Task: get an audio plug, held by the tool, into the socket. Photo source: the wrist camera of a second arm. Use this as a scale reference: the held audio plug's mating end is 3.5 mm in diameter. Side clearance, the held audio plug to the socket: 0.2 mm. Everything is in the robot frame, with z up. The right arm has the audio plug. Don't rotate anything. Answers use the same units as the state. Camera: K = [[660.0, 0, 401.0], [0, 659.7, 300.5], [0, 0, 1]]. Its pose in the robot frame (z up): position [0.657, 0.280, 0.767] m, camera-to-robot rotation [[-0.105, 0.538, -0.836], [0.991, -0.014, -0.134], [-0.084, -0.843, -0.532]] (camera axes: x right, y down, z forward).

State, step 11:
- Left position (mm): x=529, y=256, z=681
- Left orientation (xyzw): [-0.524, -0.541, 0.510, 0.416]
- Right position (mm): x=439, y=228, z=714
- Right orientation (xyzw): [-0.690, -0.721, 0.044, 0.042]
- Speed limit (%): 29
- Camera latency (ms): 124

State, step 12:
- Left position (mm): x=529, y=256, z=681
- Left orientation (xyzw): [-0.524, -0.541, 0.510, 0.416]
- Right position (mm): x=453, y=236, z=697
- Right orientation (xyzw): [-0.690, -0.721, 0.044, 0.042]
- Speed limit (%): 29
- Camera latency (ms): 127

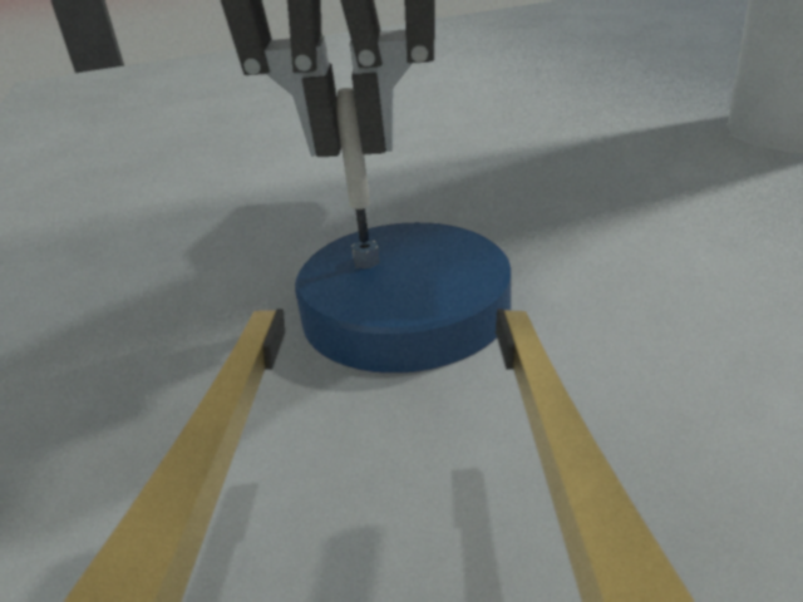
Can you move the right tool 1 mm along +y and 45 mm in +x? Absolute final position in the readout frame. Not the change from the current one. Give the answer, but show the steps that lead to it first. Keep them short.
Now at x=453, y=236, z=697
Move by x=45, y=1, z=0
x: 453 + 45 = 498
y: 236 + 1 = 237
z: 697 + 0 = 697
So: x=498, y=237, z=697
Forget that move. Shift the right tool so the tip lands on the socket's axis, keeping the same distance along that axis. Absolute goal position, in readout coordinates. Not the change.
x=451, y=235, z=697
